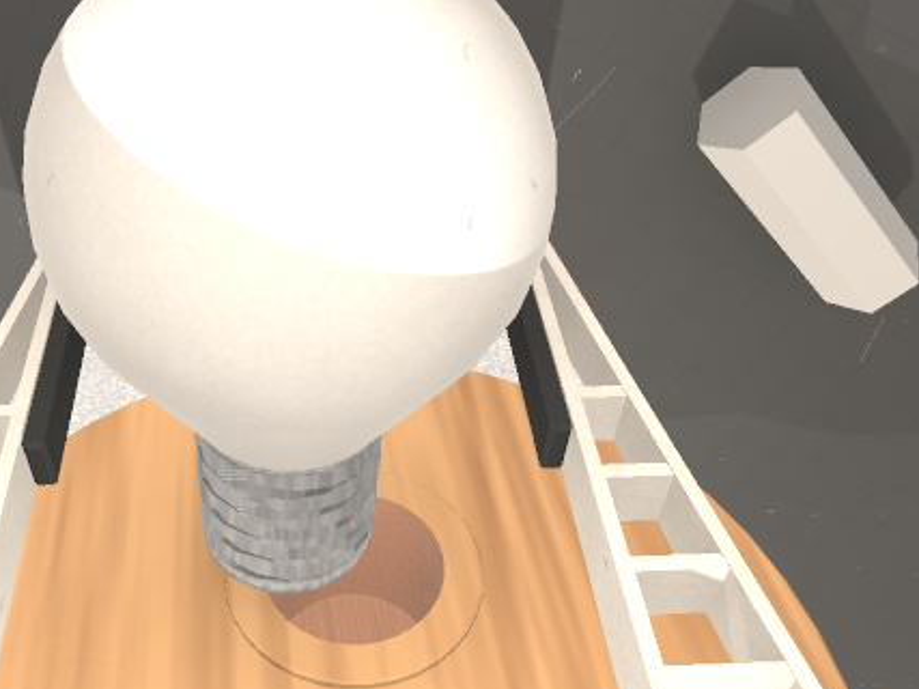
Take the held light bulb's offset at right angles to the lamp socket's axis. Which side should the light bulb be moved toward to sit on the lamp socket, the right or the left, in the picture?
right

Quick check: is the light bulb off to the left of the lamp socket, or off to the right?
It's off to the left.

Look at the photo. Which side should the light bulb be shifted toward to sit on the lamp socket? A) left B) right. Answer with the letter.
B

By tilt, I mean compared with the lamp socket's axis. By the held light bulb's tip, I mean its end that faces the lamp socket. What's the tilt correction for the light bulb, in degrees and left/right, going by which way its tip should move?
2.8° right

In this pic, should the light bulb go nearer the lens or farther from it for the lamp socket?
Nearer

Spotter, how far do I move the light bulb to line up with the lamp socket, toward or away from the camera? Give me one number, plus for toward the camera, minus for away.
+6.0 mm
